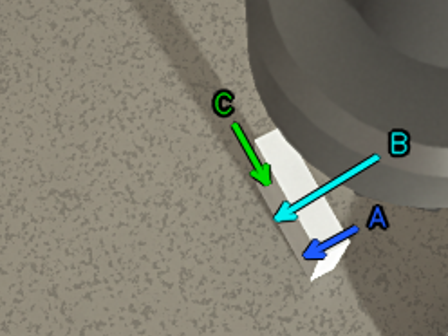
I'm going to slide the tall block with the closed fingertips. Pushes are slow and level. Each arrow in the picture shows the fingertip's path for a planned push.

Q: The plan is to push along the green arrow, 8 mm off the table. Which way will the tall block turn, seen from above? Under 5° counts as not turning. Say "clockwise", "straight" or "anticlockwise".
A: straight
